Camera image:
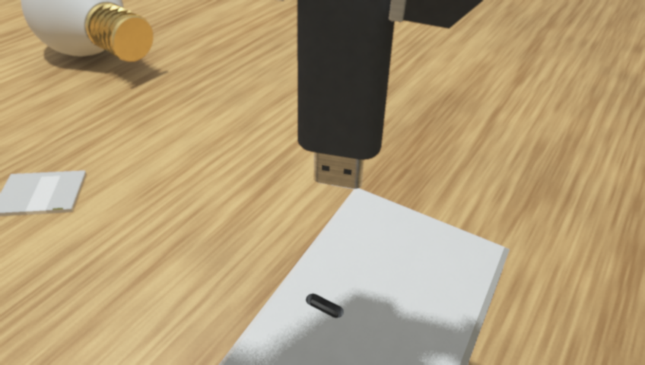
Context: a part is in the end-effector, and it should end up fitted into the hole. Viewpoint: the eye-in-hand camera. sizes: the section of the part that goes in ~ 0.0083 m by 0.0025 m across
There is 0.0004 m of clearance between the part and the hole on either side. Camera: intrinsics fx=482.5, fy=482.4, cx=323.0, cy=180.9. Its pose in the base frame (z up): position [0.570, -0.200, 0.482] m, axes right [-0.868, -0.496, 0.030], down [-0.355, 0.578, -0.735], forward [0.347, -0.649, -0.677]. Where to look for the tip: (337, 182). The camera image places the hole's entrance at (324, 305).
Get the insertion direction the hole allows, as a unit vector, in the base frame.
[0.00, 0.00, -1.00]
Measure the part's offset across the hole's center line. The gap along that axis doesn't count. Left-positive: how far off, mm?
-1.0 mm
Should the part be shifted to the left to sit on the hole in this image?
Yes
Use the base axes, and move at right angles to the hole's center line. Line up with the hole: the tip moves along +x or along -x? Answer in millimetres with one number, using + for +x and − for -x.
+0.6
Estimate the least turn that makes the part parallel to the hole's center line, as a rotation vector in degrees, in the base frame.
[-8, -5, 0]
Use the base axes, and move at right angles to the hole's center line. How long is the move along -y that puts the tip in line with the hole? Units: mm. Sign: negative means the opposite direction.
-1.2
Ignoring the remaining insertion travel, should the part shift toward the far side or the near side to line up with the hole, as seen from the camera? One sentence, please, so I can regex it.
It should shift toward the near side.
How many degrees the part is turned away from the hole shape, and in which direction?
14° counterclockwise
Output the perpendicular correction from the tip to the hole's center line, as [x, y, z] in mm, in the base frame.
[0.6, 1.2, 0.0]
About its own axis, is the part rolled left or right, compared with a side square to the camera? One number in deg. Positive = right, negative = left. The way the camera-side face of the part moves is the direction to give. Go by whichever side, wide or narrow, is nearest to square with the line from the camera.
-12
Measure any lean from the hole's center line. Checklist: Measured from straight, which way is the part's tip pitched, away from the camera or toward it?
The tip is pitched 9° toward the camera.
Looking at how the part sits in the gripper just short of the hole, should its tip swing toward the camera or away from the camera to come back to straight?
Its tip should swing 9° away from the camera.
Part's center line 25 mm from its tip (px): (345, 33)
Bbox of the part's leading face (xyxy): [313, 176, 361, 189]
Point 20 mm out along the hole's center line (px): (327, 245)
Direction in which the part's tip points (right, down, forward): [-0.03, 0.83, 0.55]
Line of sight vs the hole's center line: 33°
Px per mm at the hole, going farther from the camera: 4.0
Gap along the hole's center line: 35.4 mm
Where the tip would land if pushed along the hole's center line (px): (329, 302)
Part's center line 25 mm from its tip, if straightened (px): (346, 44)
